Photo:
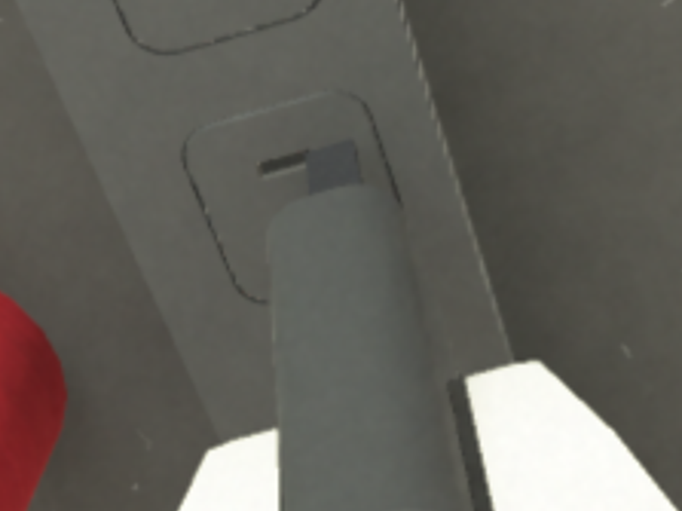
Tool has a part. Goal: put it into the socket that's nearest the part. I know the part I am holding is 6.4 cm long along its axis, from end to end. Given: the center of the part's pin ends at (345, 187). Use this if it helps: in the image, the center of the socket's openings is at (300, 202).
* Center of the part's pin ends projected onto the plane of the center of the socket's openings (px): (344, 176)
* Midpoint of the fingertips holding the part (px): (379, 421)
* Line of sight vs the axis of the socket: 38°
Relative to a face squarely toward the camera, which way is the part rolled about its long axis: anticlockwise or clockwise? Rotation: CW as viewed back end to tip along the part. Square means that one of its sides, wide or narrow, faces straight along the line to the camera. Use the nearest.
Anticlockwise
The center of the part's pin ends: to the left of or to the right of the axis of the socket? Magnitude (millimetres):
6 mm right
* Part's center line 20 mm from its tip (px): (361, 294)
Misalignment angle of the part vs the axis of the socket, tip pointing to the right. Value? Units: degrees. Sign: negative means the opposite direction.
0
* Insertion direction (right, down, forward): [-0.02, -0.46, 0.89]
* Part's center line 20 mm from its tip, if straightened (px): (361, 294)
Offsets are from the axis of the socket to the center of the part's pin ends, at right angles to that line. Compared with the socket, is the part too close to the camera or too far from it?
Too close
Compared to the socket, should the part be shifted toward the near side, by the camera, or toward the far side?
Toward the far side, 3 mm.
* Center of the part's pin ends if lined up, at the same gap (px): (301, 212)
